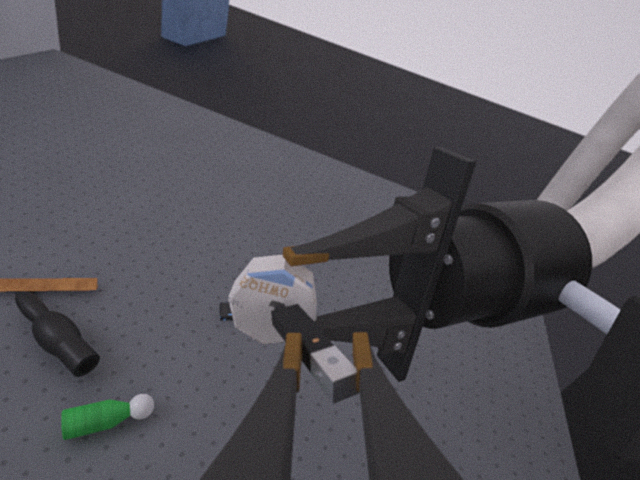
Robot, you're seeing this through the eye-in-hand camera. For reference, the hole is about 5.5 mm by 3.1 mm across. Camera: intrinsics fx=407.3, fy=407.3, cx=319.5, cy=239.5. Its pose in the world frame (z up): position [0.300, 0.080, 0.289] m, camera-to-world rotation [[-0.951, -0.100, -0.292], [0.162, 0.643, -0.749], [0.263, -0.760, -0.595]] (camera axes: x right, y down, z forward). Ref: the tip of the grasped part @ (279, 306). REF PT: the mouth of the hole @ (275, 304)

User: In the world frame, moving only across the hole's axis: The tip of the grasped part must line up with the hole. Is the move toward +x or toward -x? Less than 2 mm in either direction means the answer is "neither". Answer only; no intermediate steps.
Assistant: neither

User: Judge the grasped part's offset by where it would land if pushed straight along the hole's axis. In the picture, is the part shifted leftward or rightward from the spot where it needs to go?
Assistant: It's shifted rightward.

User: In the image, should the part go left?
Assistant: Yes

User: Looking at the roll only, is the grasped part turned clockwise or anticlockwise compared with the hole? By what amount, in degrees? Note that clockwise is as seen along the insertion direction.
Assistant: 16 degrees anticlockwise

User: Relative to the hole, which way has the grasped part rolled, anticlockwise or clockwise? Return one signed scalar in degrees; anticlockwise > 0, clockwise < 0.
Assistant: 16

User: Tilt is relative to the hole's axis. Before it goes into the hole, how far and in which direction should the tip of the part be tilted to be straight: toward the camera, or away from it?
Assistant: 7° toward the camera

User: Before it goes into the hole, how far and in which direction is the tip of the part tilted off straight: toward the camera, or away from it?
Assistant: 7° away from the camera

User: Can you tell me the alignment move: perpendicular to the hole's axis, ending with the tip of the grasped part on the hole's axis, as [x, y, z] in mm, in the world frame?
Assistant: [1.5, -0.1, -1.0]

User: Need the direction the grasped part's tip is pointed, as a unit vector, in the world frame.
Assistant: [0.23, -0.90, -0.37]

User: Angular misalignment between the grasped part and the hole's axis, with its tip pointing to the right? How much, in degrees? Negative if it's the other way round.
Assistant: -27

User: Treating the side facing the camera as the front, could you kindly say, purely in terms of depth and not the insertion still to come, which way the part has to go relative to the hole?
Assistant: Toward the back

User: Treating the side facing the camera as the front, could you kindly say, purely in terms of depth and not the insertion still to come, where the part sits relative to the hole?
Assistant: In front of it

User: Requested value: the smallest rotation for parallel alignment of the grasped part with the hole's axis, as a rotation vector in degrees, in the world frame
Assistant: [-7, 9, -25]

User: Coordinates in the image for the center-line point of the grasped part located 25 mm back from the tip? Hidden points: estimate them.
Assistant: (305, 338)

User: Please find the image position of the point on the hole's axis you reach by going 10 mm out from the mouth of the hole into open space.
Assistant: (273, 317)

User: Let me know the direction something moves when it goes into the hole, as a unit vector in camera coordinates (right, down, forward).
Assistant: [0.00, -0.38, 0.92]

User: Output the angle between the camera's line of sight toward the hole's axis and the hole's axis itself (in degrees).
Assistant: 32

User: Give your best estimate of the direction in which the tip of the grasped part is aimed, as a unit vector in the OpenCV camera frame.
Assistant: [-0.46, -0.32, 0.83]

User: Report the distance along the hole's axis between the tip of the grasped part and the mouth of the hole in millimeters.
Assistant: 2.8 mm

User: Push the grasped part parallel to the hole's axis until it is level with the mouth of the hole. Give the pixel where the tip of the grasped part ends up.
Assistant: (279, 303)
